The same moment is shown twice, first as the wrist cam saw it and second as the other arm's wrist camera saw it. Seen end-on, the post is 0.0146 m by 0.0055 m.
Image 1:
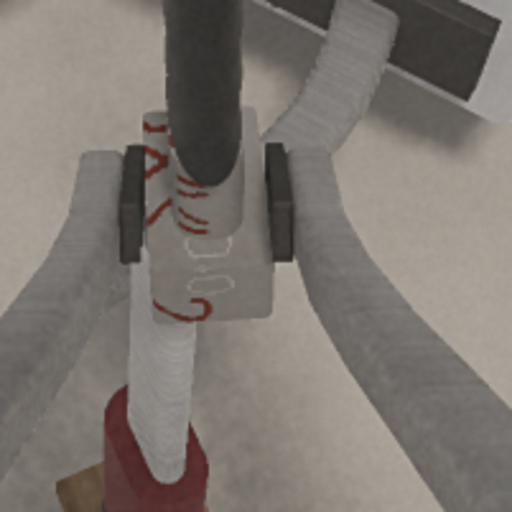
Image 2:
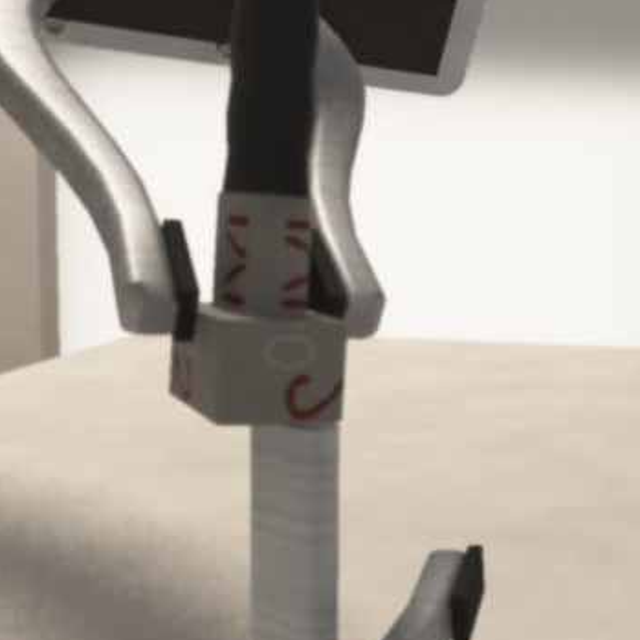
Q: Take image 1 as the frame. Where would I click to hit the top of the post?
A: x=166, y=246
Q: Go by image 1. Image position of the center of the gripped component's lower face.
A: x=206, y=239
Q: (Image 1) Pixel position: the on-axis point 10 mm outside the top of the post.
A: x=168, y=201
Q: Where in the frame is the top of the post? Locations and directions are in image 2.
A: x=294, y=421
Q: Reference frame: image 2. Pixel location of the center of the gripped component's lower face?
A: x=252, y=407
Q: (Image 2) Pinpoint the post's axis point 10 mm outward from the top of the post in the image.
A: x=294, y=346
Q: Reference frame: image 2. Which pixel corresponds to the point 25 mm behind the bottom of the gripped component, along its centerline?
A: x=263, y=214
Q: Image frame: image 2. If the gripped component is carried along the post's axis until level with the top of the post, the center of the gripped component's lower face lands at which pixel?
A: x=252, y=424
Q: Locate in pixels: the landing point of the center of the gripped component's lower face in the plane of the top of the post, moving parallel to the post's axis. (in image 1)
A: x=205, y=248
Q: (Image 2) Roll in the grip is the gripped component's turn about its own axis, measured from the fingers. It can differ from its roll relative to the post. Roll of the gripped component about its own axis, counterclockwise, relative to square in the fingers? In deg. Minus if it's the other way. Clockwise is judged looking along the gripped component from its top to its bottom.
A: 3
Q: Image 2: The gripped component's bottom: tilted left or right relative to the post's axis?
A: left
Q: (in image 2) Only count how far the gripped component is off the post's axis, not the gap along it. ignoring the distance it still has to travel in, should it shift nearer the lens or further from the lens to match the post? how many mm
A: further from the lens, 1 mm
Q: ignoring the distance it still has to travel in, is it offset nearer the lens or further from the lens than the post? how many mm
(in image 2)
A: nearer the lens, 1 mm
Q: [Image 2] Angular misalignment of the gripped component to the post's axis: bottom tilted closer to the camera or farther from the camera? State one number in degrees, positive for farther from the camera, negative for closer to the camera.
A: -2
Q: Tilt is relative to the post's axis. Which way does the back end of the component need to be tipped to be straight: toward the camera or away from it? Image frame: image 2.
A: The back end needs to be tipped toward the camera.
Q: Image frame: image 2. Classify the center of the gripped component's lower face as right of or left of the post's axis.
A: left
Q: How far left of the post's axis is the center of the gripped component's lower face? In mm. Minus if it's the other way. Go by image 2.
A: 5
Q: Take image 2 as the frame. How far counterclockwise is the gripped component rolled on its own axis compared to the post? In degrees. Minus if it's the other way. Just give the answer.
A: -22
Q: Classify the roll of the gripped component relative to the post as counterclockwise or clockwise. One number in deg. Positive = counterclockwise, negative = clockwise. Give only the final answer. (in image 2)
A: -22
